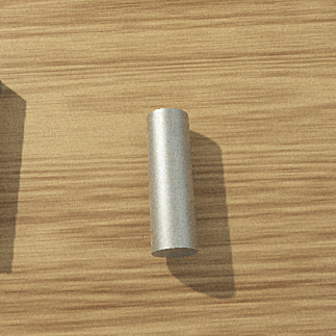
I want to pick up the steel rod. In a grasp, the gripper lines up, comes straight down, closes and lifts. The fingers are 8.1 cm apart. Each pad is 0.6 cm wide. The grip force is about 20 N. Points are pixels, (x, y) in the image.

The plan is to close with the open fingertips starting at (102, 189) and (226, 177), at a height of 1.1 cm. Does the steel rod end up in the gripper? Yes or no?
Yes
